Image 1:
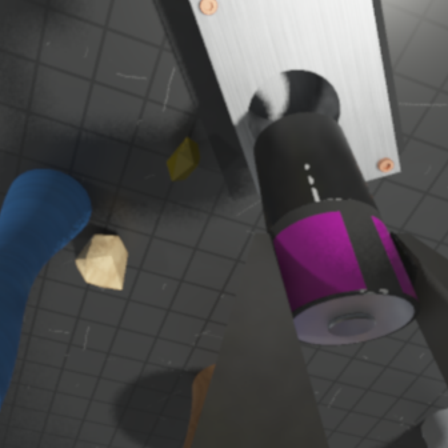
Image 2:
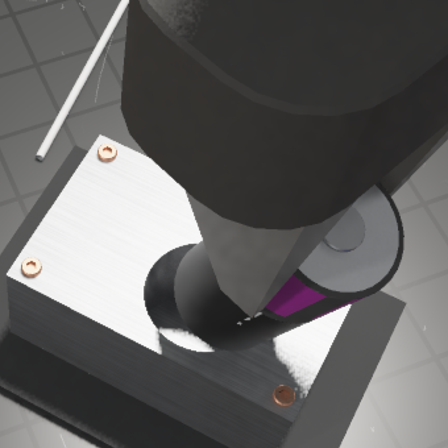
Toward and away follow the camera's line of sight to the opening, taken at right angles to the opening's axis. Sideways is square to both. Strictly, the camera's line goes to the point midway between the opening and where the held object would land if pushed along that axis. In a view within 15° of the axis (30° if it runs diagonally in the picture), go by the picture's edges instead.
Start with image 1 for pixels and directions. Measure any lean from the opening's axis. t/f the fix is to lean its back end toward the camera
true

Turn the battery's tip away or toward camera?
away

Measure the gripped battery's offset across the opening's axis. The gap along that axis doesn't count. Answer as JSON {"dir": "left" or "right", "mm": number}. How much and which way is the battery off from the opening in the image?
{"dir": "left", "mm": 3.7}

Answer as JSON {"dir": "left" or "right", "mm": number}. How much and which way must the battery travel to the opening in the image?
{"dir": "right", "mm": 3.7}

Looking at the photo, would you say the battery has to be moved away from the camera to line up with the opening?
No

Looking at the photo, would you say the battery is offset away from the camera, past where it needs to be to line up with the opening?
Yes

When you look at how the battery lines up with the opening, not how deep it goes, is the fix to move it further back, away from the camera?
No
